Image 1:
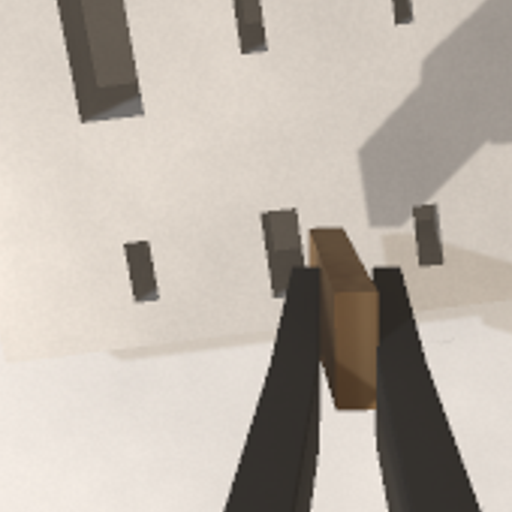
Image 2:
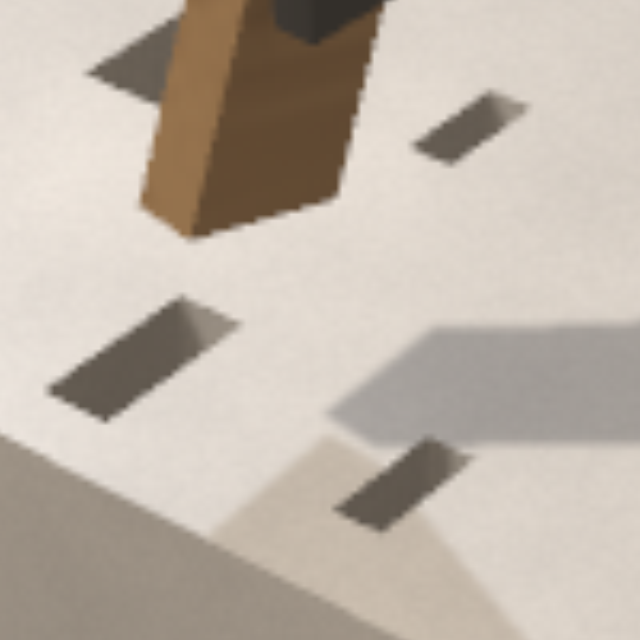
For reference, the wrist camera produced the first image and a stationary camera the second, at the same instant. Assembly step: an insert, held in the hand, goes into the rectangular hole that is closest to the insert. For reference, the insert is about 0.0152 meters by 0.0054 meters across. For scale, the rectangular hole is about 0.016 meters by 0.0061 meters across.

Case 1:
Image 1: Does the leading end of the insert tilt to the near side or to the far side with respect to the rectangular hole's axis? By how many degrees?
12 deg to the far side

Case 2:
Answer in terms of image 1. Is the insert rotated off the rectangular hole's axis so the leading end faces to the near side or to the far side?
far side

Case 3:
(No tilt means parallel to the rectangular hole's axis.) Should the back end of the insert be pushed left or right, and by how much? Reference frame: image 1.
Left, 4°

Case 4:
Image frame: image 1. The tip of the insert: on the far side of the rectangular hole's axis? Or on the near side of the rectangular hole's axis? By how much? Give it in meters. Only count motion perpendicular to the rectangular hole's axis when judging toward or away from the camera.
0.0033 m to the near side

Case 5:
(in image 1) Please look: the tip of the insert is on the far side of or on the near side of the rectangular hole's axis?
near side

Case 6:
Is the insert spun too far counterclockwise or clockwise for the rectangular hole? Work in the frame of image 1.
Clockwise

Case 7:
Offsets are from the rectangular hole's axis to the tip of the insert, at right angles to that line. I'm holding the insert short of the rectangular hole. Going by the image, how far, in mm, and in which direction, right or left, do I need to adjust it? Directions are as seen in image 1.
6.6 mm, left

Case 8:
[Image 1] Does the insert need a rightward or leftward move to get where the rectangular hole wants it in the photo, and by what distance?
Leftward, 6.6 mm

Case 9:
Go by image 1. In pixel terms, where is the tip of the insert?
[326, 275]

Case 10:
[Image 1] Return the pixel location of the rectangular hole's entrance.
[284, 253]

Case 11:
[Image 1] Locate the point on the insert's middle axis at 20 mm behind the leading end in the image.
[340, 309]

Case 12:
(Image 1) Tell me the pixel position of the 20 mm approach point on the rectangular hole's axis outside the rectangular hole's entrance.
[284, 309]

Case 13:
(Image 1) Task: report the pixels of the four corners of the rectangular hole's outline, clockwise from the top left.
[260, 212], [296, 208], [309, 294], [273, 298]

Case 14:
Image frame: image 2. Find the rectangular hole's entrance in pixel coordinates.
[144, 357]

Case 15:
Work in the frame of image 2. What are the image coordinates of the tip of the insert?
[238, 202]

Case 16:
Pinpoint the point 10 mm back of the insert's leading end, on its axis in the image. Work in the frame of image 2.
[267, 80]

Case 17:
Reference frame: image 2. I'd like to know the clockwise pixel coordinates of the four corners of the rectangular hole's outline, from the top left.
[42, 391], [180, 295], [243, 324], [105, 422]

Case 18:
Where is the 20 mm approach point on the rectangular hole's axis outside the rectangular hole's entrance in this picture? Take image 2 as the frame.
[141, 129]

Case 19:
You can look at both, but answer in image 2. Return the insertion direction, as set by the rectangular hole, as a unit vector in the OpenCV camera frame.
[0.01, 0.89, 0.45]

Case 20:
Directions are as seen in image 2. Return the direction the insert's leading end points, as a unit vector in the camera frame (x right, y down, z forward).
[-0.20, 0.91, 0.35]

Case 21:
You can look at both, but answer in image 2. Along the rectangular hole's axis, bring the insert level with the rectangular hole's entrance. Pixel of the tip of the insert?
[238, 377]

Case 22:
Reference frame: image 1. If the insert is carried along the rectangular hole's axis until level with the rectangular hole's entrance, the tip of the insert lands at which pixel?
[324, 235]
